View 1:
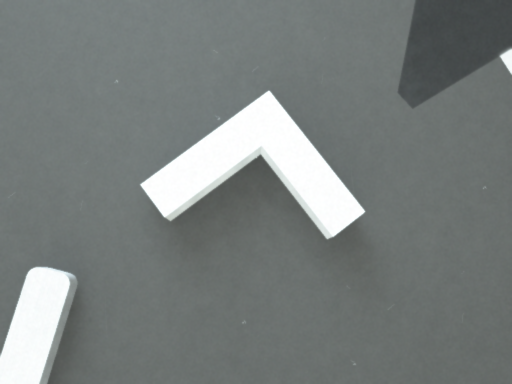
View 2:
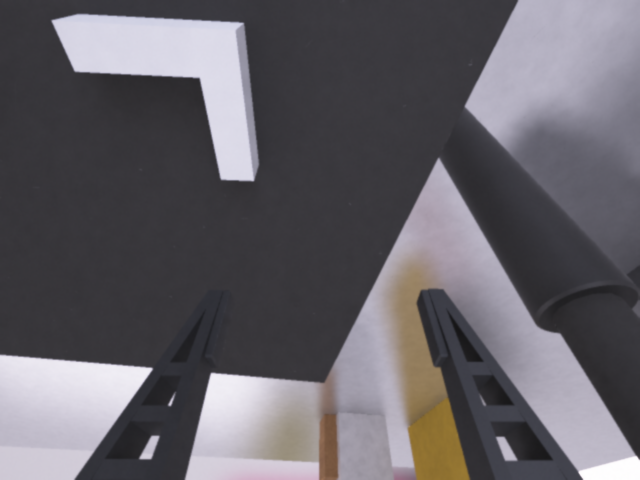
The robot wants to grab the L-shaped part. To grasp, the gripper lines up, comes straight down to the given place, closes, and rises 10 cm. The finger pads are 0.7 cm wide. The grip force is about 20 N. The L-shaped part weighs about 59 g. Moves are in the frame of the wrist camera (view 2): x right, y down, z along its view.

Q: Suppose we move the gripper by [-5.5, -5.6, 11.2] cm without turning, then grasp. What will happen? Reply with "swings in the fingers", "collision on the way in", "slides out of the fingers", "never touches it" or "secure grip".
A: never touches it

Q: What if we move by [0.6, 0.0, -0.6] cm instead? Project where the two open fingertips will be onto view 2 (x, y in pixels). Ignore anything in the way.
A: [246, 300] and [443, 299]

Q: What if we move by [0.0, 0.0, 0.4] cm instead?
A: [236, 294] and [414, 293]

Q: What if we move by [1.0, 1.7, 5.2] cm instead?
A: [283, 310] and [404, 310]

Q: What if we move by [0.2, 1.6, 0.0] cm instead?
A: [239, 344] and [424, 344]

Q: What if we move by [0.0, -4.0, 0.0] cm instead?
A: [233, 175] and [418, 173]

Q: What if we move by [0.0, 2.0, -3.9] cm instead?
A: [177, 434] and [482, 434]

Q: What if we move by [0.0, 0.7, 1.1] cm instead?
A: [241, 309] and [407, 309]

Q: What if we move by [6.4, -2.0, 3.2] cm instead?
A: [400, 237] and [542, 235]
